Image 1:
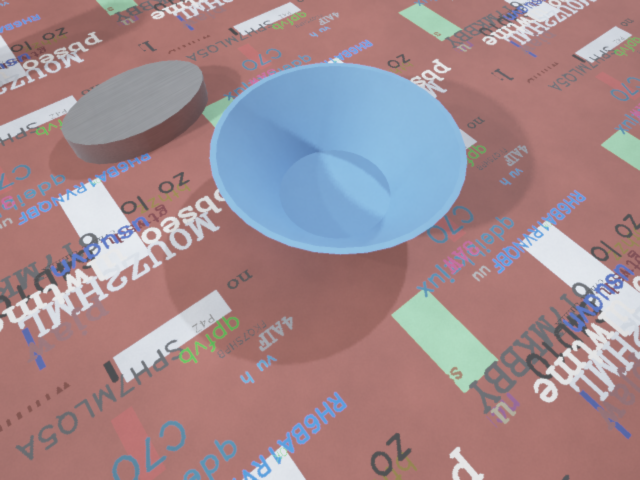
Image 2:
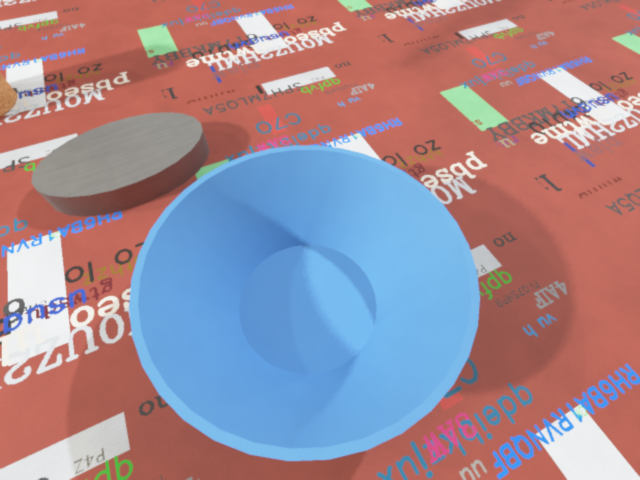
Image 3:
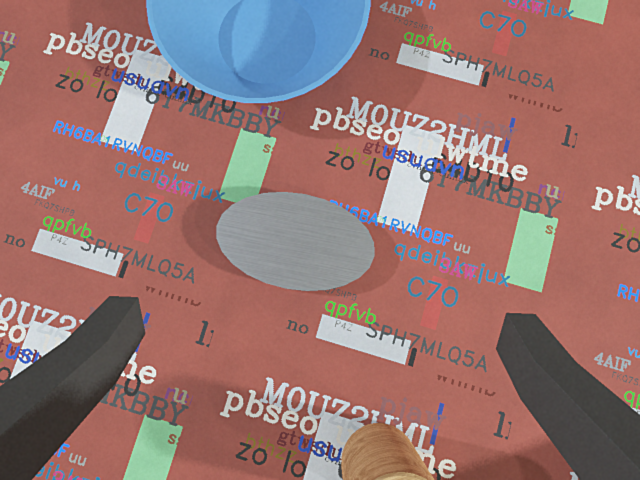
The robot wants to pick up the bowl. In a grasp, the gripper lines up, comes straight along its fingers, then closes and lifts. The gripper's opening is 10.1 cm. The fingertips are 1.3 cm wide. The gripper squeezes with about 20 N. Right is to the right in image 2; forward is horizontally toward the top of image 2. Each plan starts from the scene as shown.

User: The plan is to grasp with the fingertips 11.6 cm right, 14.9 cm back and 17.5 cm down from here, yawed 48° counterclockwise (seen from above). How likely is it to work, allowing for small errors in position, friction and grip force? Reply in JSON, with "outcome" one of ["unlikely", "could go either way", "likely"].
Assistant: {"outcome": "unlikely"}

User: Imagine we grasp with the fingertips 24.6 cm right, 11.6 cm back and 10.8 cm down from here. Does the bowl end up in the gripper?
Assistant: No

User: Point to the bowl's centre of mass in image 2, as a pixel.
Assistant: [307, 289]
